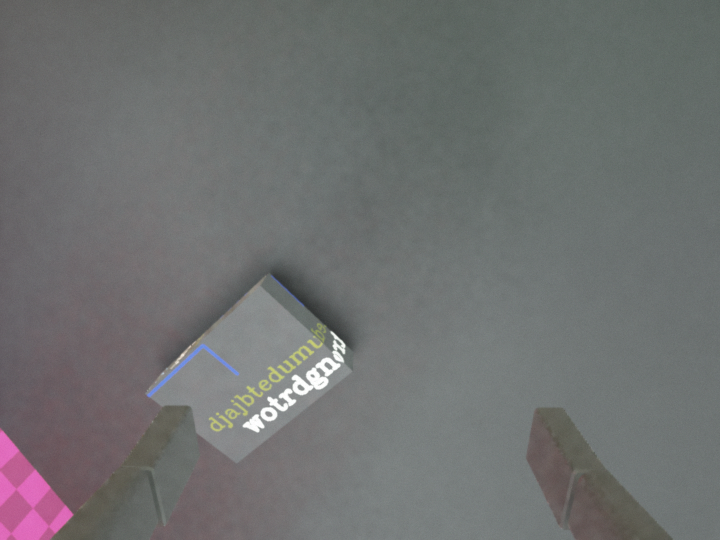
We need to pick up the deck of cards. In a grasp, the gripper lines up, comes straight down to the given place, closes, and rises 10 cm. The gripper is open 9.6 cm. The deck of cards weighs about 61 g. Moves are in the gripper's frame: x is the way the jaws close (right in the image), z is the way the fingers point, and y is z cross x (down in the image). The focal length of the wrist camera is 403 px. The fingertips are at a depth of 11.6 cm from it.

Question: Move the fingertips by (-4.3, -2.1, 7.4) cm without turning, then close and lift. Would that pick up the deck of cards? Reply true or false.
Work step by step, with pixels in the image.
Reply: Open fingertips: (159, 274) and (374, 274)
Their height above the table: 0.7 cm
Way in: clear.
The fingers overlap it by 0.9 cm from their tips.
They meet a corner or a slope.
That's too steep for friction to hold.
Answer: false

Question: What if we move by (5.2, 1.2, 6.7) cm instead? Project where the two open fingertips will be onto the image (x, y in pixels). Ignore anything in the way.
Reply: (372, 346) and (583, 347)

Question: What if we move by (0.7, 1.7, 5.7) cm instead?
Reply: (268, 368) and (488, 369)

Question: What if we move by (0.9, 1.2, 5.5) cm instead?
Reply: (272, 362) and (497, 364)

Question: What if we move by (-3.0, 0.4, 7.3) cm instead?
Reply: (194, 325) and (402, 326)
